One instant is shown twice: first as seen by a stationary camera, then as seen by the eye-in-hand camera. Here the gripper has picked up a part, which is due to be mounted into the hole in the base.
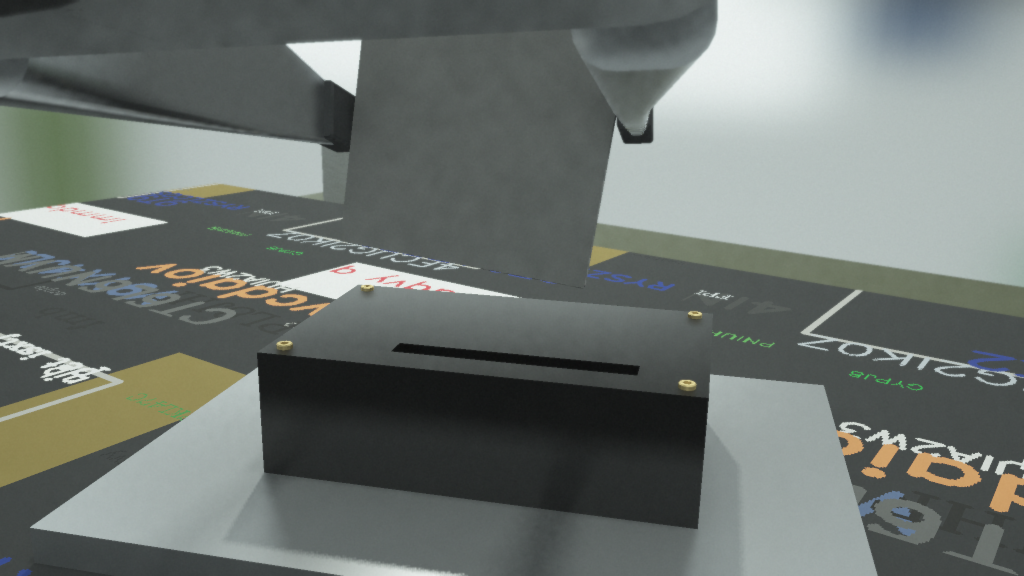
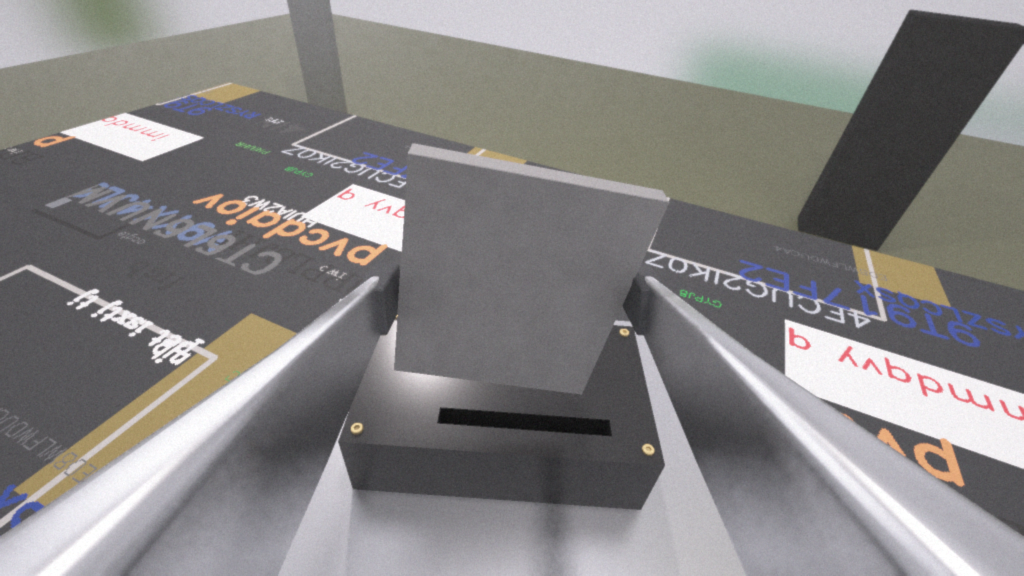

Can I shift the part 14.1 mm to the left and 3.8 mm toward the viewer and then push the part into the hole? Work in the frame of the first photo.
No. That move goes the wrong way. Swing the part's tail end 8° to the left, pivoting on its lower end. Roll it 2° clockwise, as seen from its tail end. Shift the part 14.1 mm to the right and 3.8 mm toward the viewer. Then push it straight in.
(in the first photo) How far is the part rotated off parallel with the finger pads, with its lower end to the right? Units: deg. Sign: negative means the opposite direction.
-11
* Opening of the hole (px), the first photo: [513, 358]
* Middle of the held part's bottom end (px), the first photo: [462, 262]
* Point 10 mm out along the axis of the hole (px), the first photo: [514, 323]
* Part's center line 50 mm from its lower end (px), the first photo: [489, 71]
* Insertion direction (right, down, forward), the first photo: [-0.02, 0.96, 0.27]
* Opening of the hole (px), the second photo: [524, 421]
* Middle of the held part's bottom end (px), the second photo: [490, 376]
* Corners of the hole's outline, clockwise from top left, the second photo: [440, 407], [609, 419], [612, 436], [436, 423]
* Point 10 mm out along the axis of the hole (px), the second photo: [527, 406]
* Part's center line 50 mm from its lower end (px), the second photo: [519, 263]
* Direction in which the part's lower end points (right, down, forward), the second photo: [-0.20, 0.77, 0.61]
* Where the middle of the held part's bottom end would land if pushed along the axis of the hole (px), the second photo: [487, 418]
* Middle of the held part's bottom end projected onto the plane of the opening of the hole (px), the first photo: [461, 353]
